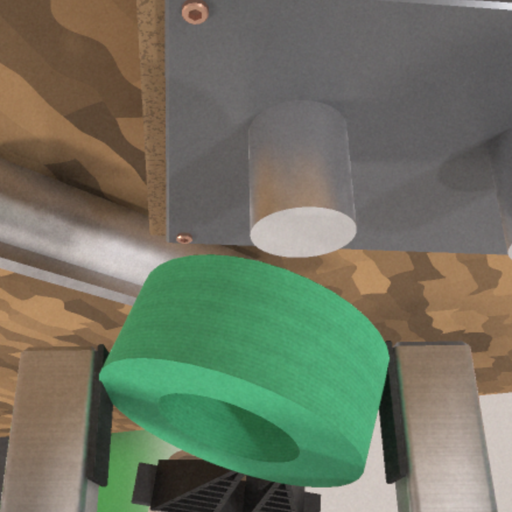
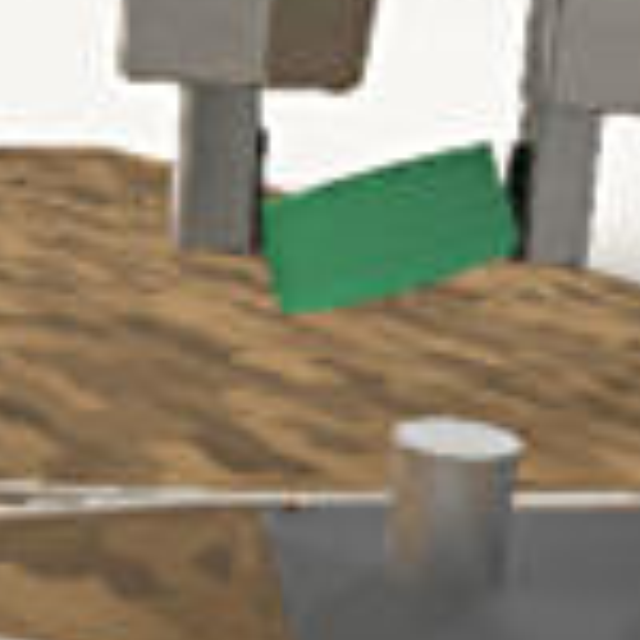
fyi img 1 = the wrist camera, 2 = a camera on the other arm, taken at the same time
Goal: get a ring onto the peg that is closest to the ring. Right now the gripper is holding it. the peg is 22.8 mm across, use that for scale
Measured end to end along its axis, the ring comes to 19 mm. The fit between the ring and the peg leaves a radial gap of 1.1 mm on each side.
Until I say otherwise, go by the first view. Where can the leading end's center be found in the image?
x=261, y=332

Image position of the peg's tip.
x=303, y=234

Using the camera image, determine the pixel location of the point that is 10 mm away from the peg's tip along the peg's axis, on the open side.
x=305, y=276

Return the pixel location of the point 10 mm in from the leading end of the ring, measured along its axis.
x=244, y=381

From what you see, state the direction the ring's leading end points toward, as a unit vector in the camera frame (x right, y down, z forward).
[0.32, -0.80, 0.50]

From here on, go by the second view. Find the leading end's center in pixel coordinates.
x=399, y=275

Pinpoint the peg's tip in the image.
x=457, y=437

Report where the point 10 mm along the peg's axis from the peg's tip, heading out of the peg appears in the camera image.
x=463, y=384

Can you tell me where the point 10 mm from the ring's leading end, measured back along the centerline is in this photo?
x=384, y=223

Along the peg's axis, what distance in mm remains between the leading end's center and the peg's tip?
27 mm

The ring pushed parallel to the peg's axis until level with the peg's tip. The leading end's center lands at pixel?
x=386, y=416

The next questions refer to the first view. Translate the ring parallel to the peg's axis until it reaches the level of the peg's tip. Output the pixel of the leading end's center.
x=258, y=203

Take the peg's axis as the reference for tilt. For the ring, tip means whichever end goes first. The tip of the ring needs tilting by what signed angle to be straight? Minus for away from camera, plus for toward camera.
+10°

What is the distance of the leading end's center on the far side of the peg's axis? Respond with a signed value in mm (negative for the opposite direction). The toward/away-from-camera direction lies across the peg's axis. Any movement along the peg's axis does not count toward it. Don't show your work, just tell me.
-14

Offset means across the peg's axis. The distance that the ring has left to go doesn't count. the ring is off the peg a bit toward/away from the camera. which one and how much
toward, 14 mm

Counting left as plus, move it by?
-9 mm

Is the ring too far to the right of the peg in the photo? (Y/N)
N
